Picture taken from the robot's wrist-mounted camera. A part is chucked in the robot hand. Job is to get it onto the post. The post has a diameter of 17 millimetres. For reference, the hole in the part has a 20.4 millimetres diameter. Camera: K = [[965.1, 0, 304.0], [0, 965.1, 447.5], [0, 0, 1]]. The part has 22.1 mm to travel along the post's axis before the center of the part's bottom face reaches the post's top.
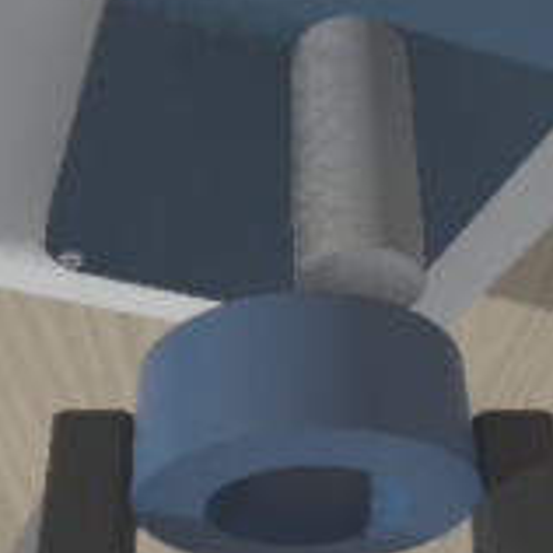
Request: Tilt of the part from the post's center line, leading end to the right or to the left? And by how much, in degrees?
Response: left, 2°
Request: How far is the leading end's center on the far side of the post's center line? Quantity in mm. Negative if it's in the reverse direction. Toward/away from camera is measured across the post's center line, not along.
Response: -15
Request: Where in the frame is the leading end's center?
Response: (300, 385)
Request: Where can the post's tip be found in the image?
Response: (360, 288)
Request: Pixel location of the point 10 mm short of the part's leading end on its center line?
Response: (305, 470)
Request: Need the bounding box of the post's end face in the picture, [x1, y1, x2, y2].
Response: [294, 247, 425, 323]
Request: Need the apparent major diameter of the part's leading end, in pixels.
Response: 326 px
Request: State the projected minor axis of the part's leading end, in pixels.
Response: 167 px
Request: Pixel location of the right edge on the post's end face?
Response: (426, 285)
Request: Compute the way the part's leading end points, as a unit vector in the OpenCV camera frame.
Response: [-0.05, -0.89, 0.44]
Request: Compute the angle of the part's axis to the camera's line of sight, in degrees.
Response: 60°
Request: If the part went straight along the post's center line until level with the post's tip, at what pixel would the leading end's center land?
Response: (297, 216)
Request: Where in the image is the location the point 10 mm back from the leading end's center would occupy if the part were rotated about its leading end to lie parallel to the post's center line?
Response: (302, 471)
